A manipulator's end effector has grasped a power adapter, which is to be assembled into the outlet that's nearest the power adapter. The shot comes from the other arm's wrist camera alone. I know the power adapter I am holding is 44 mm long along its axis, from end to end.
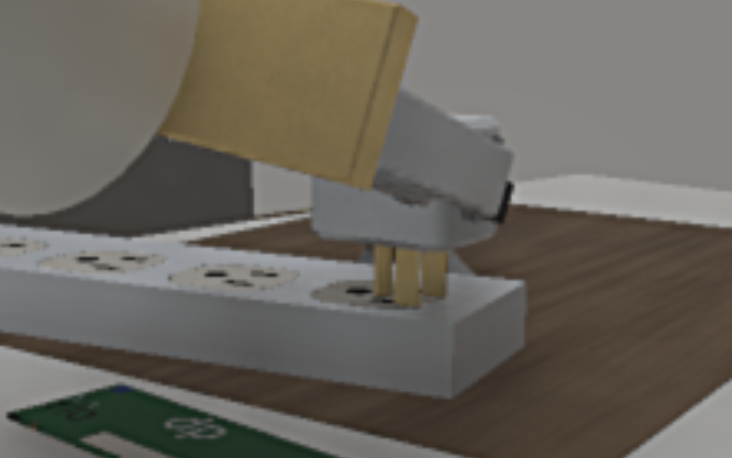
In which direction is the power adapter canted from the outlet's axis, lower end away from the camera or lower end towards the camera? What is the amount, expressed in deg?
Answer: 0 degrees
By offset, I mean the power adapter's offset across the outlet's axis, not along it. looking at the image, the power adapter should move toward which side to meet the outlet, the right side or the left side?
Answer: the left side
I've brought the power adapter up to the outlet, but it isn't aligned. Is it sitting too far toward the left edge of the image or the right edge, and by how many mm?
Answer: The right edge, 5.9 mm
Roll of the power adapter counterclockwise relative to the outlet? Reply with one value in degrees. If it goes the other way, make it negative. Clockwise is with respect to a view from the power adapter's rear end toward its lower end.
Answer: -7
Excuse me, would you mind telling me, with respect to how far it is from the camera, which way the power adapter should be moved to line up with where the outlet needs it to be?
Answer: Farther from the camera
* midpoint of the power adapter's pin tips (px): (403, 298)
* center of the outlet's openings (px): (379, 293)
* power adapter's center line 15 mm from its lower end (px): (404, 237)
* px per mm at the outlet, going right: 3.9
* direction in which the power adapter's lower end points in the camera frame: [-0.03, 0.96, 0.28]
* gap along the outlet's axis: 0.0016 m
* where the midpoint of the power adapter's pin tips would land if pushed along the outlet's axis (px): (403, 304)
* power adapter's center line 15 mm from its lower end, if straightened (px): (403, 237)
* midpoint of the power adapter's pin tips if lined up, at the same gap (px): (379, 287)
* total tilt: 1 degree
